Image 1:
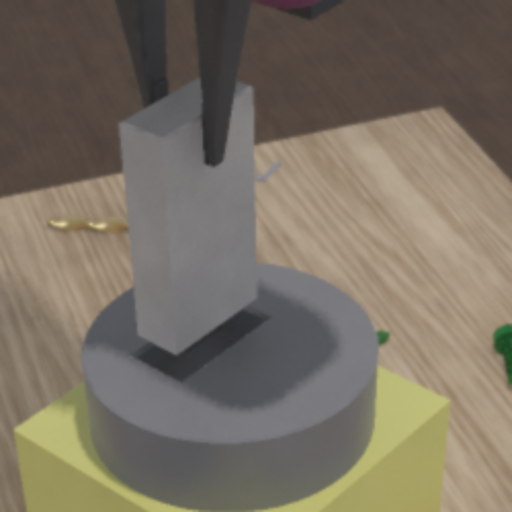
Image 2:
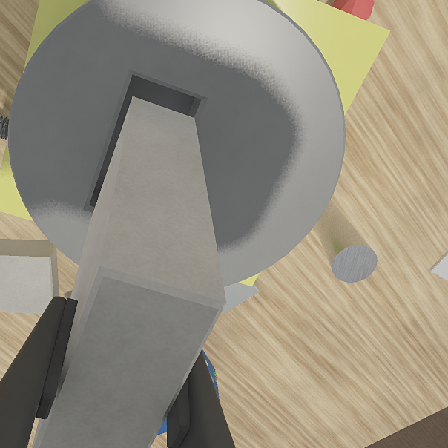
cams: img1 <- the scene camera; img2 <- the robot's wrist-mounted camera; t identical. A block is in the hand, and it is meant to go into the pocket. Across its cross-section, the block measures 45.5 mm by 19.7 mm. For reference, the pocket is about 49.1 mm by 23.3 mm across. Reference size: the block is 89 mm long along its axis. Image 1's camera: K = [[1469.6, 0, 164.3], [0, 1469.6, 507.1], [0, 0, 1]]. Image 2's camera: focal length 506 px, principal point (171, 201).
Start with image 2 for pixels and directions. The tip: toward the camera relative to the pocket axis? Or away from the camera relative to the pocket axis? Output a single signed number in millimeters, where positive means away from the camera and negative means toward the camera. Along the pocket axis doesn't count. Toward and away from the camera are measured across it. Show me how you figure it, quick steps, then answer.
Image 2: tip at (139, 171), pocket at (142, 156)
Image 1: tip at (198, 318), pocket at (201, 336)
Let g be the gap along the axis, d the offset away from image 2's camera, and s the offset to the right in image 2
s ≈ -0.3 mm
In image 2 it looks 4.7 mm out along the axis: 0.38 g + 0.92 d = 4.7
In image 1 it looks 6.7 mm out along the axis: 0.8 g - 0.52 d - 0.3 s = 6.7
Solving: g = 9.1 mm, d = 1.3 mm
Answer: +1.3
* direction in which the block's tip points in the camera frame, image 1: [0.06, 0.73, 0.69]
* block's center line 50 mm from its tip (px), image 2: (130, 259)
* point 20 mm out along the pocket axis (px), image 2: (139, 182)
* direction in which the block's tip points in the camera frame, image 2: [-0.01, -0.46, 0.89]
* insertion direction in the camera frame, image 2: [-0.01, -0.46, 0.89]
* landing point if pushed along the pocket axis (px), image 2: (140, 160)
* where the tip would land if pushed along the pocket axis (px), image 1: (199, 337)
